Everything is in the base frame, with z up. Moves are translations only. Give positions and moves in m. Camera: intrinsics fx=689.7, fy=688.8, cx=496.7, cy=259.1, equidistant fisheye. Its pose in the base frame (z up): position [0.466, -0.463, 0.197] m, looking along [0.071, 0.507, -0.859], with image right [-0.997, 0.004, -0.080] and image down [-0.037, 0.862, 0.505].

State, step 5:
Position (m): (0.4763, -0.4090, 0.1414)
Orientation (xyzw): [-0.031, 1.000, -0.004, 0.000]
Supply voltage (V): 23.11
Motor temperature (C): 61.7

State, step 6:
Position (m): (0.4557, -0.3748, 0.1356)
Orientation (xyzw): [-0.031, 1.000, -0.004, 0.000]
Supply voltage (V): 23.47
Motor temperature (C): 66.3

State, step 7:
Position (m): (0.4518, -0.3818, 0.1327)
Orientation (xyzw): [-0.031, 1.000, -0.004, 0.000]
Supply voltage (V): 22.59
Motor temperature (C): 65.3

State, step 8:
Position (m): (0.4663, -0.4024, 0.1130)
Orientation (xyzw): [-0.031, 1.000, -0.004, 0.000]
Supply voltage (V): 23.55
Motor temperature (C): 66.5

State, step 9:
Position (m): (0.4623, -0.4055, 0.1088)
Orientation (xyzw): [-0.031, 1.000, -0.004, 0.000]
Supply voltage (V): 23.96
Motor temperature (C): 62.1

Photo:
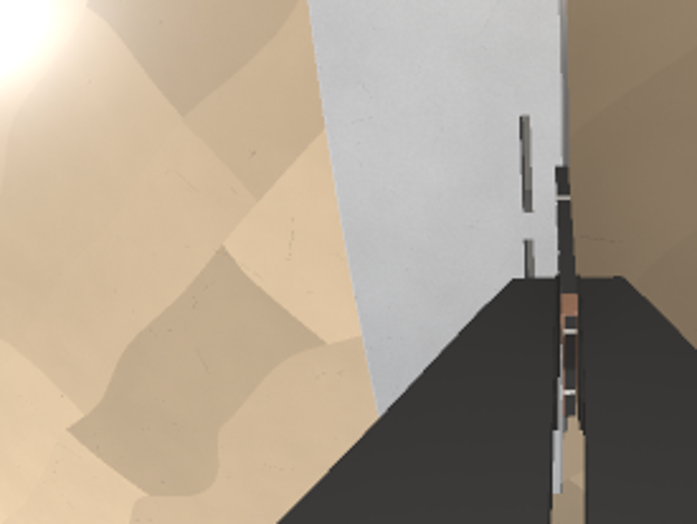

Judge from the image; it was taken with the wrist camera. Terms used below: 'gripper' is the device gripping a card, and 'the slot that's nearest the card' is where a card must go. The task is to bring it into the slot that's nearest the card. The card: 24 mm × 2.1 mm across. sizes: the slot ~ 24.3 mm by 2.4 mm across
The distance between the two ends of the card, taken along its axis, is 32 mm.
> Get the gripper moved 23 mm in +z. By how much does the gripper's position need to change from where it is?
(0.0000, 0.0000, 0.0230)

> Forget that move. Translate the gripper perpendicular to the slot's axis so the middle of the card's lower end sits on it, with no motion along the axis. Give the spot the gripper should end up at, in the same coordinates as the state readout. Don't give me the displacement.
(0.4703, -0.3980, 0.1088)

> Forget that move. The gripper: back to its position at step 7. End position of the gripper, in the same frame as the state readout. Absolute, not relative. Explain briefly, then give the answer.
Now at (0.4623, -0.4055, 0.1088)
Move by (-0.0105, 0.0237, 0.0239)
x: 0.4623 - 0.0105 = 0.4518
y: -0.4055 + 0.0237 = -0.3818
z: 0.1088 + 0.0239 = 0.1327
=> (0.4518, -0.3818, 0.1327)
